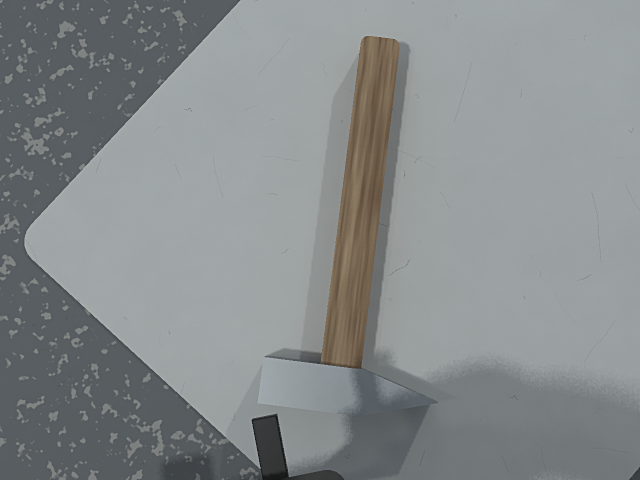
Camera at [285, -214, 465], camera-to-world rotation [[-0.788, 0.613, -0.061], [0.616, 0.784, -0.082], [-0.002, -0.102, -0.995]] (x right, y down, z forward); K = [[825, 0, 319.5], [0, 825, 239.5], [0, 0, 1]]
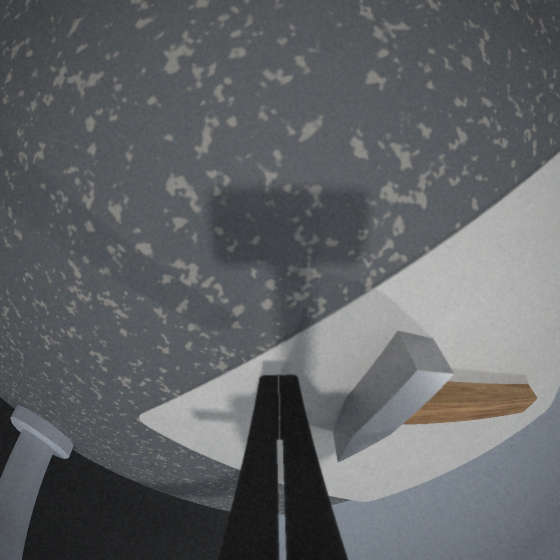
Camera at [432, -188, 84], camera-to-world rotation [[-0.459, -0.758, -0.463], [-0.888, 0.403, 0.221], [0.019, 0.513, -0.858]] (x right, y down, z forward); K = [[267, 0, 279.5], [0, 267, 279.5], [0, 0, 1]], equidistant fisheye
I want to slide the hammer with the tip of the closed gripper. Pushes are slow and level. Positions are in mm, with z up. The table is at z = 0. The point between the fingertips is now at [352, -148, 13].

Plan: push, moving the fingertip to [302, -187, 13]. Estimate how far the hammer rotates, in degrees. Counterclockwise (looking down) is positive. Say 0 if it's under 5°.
0
